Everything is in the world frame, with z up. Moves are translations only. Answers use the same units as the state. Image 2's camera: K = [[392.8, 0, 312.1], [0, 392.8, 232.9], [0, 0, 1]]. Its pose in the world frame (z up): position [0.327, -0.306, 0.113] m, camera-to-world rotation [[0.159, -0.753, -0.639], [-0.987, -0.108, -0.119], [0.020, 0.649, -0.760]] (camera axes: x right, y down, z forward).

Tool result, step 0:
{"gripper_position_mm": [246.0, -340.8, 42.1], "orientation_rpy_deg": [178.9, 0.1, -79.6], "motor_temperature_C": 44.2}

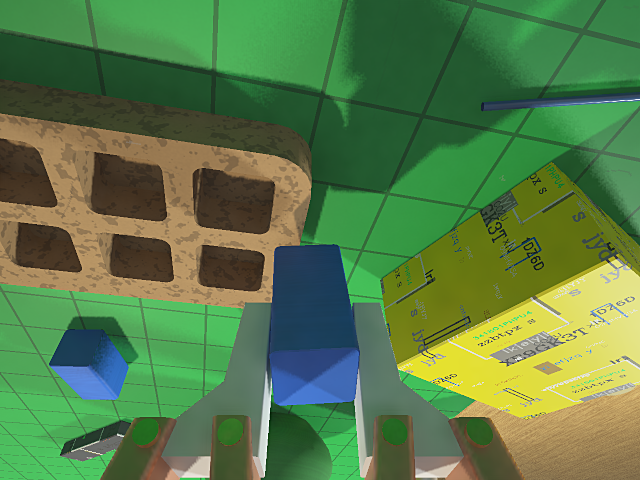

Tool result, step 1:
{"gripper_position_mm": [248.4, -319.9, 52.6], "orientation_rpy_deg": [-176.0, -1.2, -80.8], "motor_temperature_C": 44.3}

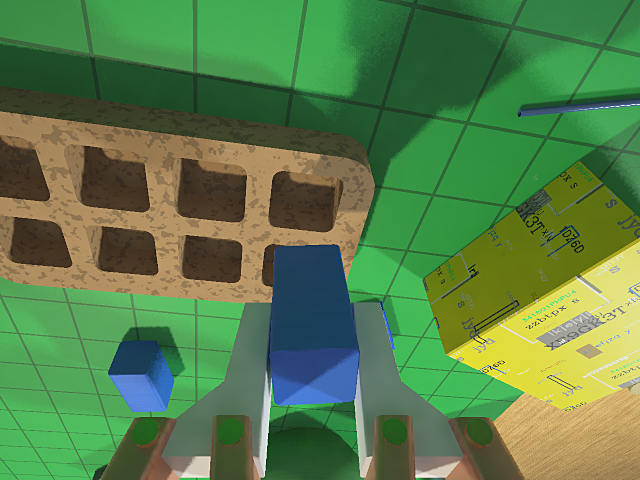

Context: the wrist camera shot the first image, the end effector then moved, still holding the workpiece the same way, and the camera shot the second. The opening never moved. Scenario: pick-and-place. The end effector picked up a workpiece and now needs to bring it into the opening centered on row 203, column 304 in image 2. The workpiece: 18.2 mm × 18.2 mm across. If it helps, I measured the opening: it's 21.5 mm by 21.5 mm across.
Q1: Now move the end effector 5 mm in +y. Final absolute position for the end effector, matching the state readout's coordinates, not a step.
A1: [248.4, -314.9, 52.6]
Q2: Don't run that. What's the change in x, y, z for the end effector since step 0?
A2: [2.4, 20.9, 10.5]
